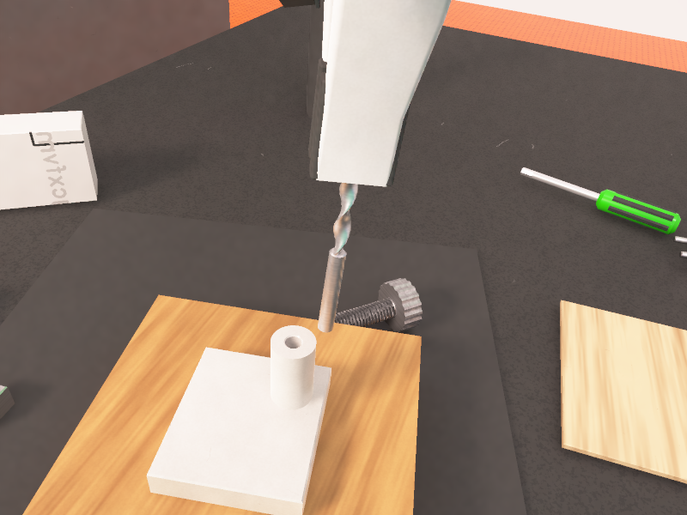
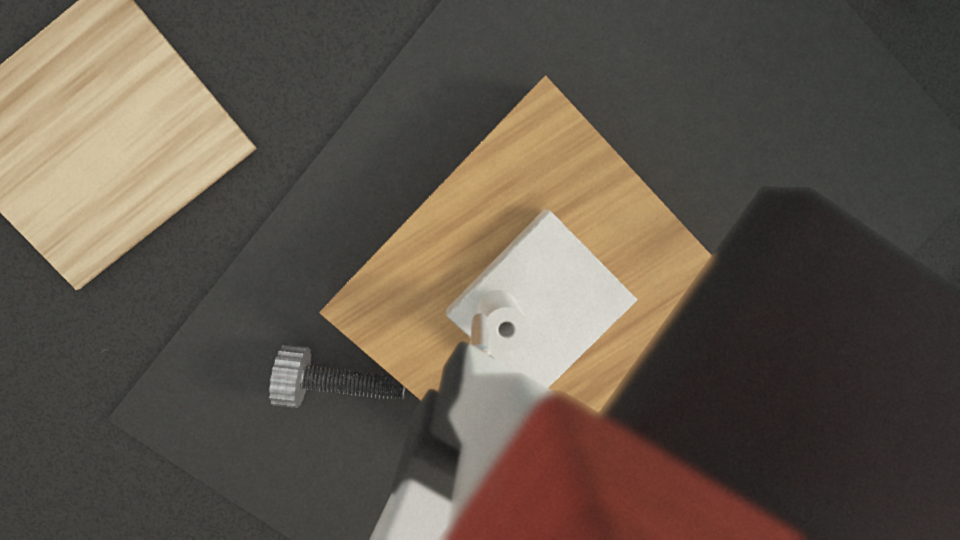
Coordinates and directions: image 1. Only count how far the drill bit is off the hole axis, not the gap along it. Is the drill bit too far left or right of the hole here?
right
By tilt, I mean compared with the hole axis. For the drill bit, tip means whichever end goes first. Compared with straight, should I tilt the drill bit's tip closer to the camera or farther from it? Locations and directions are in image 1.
Farther from the camera.
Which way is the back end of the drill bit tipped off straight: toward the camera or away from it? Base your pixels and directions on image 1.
The back end is tipped away from the camera.
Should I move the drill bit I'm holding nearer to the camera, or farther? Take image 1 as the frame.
I should move it nearer.
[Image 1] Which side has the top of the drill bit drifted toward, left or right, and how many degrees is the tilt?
Right, 4°
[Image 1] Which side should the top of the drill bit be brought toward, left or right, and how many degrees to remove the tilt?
Left, 4°
